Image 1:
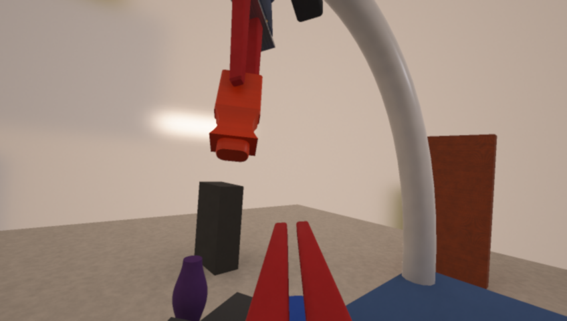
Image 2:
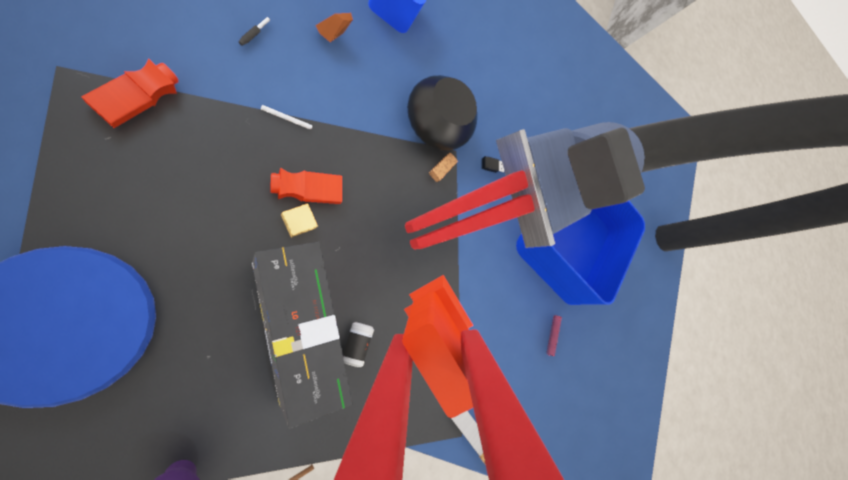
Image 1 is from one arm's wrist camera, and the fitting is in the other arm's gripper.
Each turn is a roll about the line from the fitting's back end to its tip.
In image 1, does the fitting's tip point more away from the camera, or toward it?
Toward
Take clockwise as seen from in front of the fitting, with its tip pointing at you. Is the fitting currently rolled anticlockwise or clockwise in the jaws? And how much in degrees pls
Clockwise, 27 degrees
